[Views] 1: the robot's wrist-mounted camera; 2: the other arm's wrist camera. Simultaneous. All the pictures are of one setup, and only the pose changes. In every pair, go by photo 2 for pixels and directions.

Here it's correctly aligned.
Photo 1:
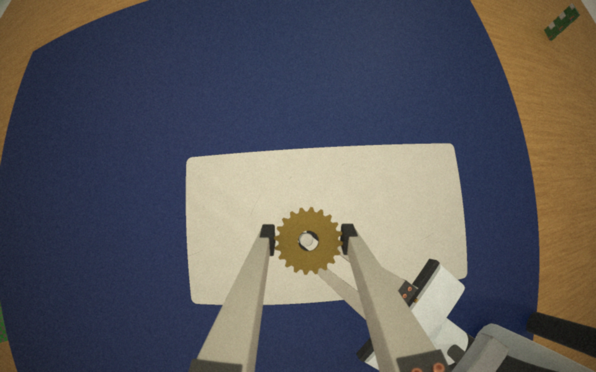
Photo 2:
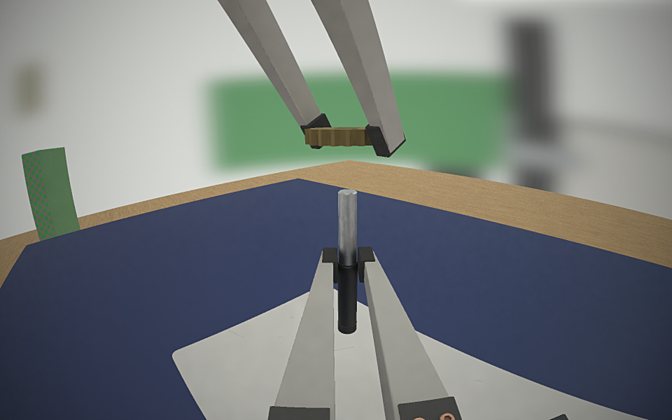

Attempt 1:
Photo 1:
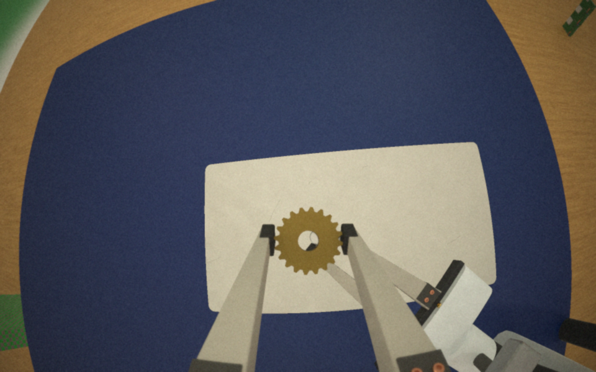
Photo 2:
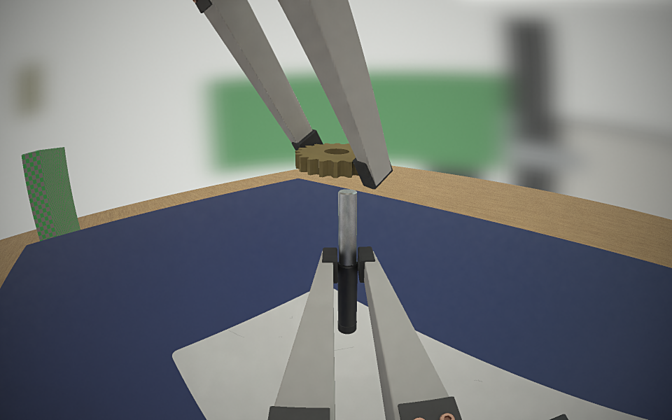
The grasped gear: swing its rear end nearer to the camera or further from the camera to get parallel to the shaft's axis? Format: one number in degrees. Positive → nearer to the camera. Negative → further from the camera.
-7
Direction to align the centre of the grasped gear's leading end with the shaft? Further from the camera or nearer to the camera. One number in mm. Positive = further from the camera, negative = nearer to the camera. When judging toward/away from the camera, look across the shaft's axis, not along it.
-1.9
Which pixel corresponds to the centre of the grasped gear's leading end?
[336, 165]
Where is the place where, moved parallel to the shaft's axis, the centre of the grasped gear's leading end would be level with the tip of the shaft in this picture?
[336, 190]

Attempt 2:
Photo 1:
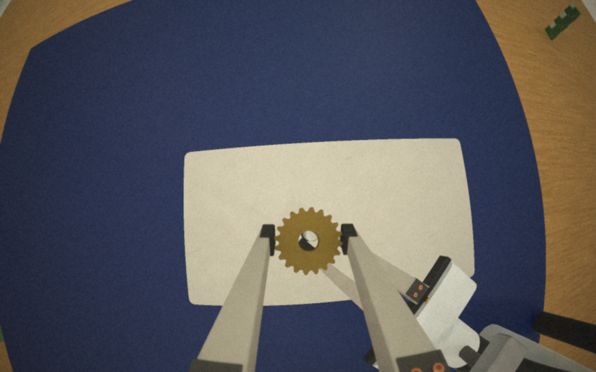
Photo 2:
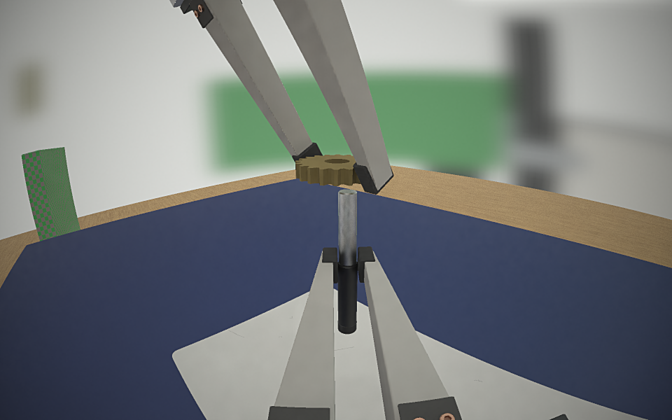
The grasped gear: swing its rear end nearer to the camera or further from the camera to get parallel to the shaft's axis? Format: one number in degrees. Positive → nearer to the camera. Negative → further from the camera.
-3
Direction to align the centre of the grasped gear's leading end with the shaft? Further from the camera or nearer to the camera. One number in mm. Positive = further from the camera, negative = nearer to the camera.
0.2
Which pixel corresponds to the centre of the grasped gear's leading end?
[337, 175]
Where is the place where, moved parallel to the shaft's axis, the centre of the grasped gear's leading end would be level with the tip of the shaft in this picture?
[337, 191]

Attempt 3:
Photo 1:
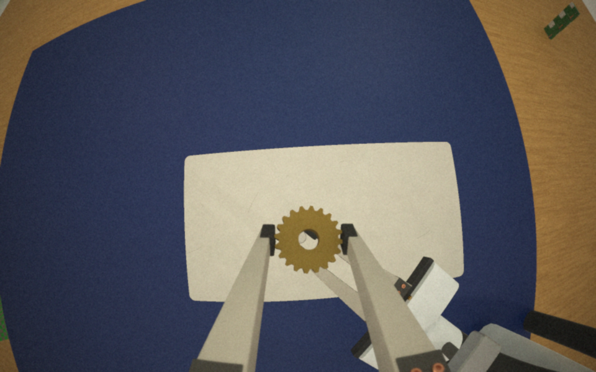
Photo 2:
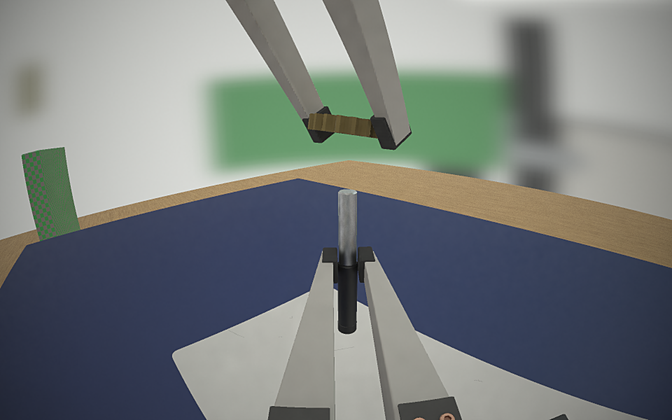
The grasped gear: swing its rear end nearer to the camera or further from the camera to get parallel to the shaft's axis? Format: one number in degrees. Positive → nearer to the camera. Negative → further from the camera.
3
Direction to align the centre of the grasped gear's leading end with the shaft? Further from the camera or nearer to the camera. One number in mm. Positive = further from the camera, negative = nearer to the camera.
4.6
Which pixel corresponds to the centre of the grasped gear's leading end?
[350, 134]
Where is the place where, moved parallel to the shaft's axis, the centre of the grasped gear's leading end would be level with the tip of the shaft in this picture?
[351, 193]

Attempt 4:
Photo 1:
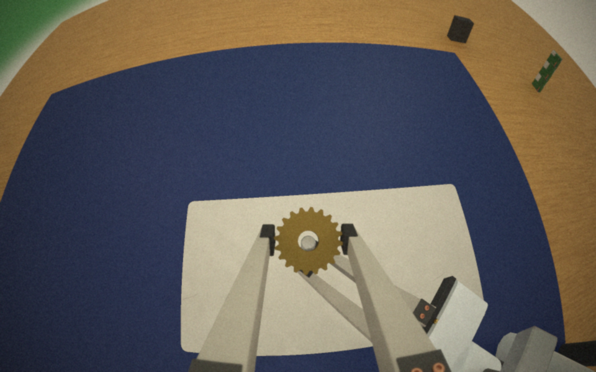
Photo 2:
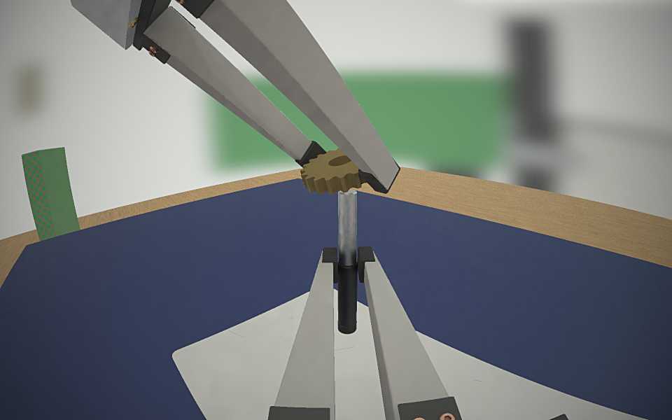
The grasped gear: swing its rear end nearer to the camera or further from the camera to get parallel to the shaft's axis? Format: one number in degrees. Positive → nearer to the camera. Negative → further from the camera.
-13
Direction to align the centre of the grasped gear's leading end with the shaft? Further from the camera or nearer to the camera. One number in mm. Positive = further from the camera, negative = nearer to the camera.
0.9
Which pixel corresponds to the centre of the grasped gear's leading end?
[344, 173]
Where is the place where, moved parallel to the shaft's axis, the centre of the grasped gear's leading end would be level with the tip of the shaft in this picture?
[344, 191]

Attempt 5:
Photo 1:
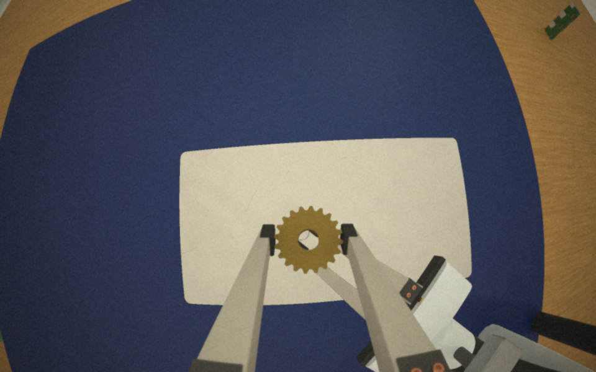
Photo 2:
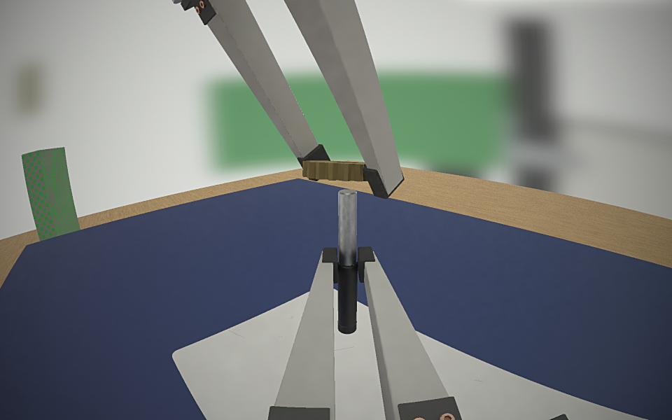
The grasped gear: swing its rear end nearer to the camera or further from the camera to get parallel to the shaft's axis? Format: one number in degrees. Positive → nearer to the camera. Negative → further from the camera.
7
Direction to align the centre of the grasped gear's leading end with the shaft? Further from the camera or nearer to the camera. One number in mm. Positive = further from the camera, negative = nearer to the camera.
6.2
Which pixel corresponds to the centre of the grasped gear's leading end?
[345, 177]
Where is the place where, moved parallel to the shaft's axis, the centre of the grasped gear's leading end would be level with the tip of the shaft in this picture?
[345, 194]
